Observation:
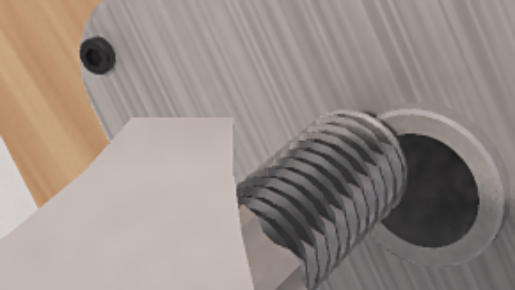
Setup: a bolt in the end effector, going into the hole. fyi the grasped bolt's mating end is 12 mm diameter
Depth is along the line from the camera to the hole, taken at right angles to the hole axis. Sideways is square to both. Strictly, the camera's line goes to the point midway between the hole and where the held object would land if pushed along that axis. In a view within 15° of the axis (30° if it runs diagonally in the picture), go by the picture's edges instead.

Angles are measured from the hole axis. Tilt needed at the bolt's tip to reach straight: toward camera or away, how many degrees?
Away, 5°
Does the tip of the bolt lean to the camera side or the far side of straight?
It leans to the camera side, by 5°.
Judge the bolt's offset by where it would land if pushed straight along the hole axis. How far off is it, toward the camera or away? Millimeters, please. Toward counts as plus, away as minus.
-2.5 mm
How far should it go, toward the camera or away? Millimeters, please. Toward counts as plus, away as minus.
+2.5 mm
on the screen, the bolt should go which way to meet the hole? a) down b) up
a
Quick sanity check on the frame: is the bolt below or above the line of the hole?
Above
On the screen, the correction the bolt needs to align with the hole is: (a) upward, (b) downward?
(b) downward
